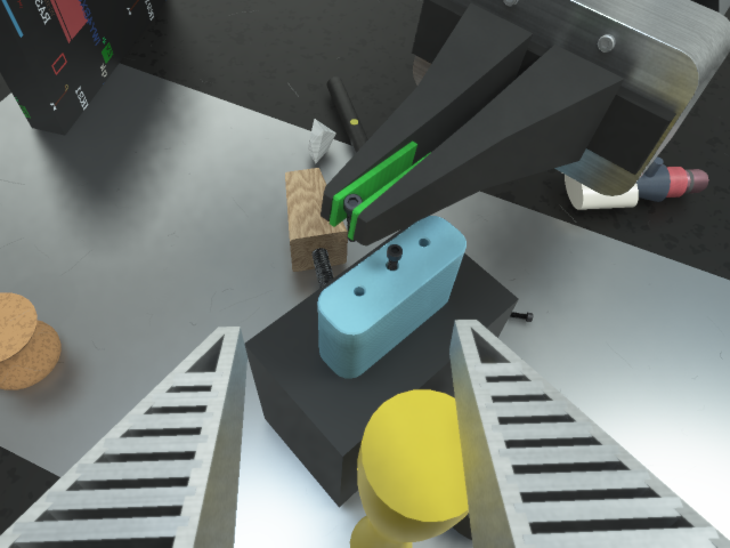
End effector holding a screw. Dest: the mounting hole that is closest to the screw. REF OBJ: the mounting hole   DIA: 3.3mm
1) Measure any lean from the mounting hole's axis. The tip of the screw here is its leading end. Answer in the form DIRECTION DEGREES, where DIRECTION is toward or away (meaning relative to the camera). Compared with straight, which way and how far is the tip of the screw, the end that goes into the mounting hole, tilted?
away 13
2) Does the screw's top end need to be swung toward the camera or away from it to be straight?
The top end needs to be swung away from the camera.
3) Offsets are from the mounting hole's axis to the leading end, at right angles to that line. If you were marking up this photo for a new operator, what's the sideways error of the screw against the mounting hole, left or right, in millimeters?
Left, 2.9 mm
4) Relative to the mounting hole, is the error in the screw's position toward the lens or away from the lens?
Away from the lens
